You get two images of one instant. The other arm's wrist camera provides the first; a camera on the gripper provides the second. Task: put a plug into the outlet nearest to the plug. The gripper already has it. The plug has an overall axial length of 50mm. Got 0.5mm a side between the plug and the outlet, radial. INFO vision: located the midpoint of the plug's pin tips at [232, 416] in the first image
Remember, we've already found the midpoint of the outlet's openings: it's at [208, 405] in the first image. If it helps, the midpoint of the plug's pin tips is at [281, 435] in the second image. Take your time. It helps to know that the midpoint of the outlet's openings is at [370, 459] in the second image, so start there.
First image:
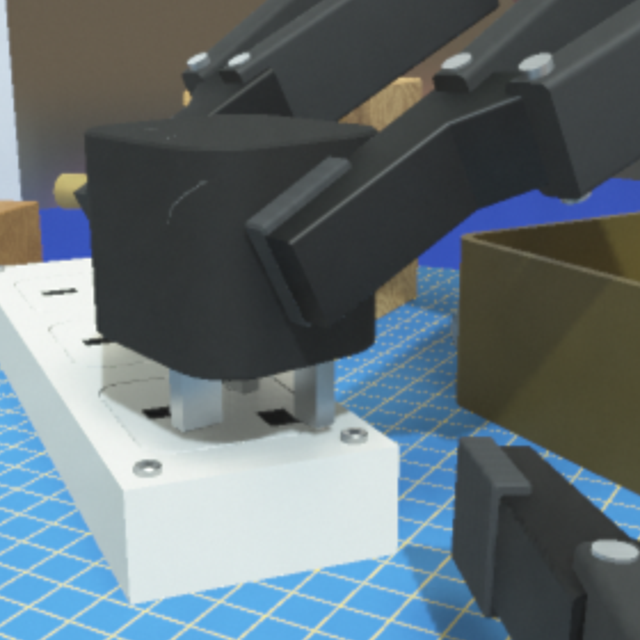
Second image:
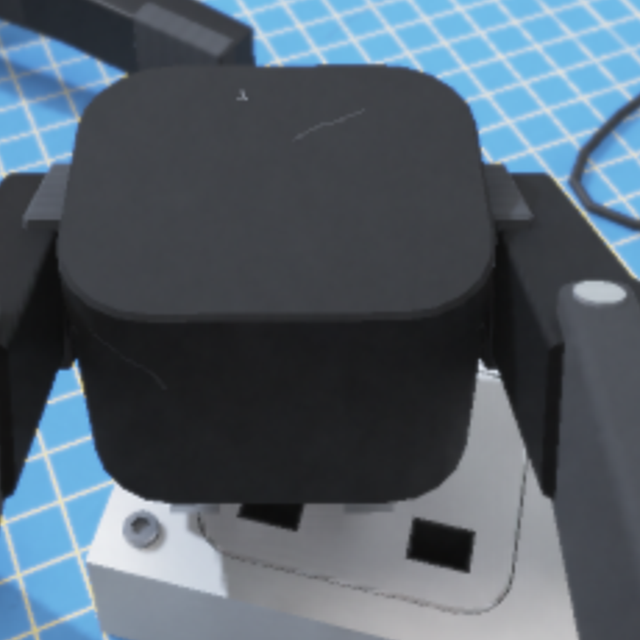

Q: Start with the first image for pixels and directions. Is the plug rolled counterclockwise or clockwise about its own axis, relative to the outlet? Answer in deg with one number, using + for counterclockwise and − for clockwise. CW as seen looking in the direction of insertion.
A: 14.6

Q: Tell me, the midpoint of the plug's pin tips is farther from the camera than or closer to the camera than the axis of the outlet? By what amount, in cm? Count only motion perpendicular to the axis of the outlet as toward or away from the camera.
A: 1.13 cm closer

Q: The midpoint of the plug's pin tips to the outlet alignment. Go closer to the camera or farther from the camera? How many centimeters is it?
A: 1.13 cm farther

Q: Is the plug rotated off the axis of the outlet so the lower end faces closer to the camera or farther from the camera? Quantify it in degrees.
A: 0.6° farther
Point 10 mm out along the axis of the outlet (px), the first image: [206, 354]
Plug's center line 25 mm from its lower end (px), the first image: [229, 279]
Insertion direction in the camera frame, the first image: [0.04, 0.96, 0.28]
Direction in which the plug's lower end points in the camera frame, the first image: [0.04, 0.96, 0.29]
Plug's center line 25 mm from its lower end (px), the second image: [279, 321]
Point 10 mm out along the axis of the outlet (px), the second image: [374, 417]
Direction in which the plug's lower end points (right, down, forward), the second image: [0.01, 0.75, 0.66]
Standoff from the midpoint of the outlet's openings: 0.18 cm
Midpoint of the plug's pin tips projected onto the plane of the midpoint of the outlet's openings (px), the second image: [281, 442]
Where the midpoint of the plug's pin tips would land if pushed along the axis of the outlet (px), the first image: [232, 426]
